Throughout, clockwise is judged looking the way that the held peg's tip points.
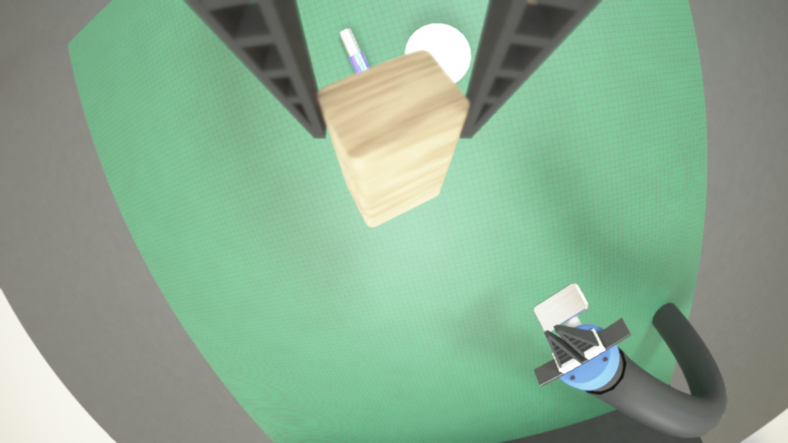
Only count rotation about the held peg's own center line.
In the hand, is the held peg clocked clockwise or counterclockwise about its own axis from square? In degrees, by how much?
counterclockwise, 27 deg

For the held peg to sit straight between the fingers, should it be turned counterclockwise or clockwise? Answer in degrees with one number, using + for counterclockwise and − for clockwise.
-27
